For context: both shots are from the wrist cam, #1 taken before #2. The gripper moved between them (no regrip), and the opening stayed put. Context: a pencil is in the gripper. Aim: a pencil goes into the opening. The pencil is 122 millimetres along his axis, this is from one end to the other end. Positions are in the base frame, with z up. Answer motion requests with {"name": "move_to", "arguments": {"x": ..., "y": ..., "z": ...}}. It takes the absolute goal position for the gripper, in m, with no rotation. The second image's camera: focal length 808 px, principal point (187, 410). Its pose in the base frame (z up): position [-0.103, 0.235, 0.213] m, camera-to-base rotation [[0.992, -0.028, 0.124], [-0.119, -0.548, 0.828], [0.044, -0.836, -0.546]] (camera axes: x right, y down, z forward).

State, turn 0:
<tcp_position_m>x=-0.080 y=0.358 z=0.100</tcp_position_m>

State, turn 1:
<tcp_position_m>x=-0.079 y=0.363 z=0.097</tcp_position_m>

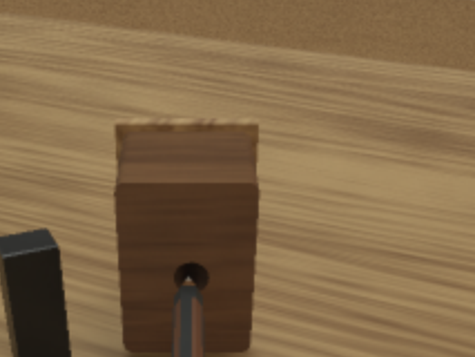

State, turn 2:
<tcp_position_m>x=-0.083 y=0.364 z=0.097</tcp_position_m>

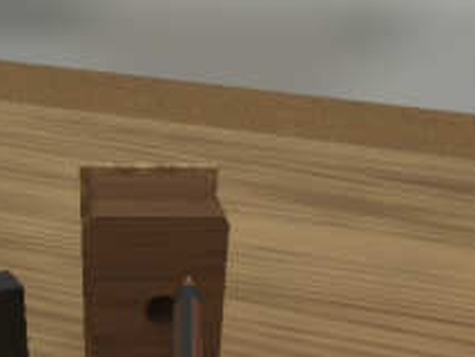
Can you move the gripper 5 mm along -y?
{"name": "move_to", "arguments": {"x": -0.083, "y": 0.359, "z": 0.097}}
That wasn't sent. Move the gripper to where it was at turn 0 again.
{"name": "move_to", "arguments": {"x": -0.080, "y": 0.358, "z": 0.100}}
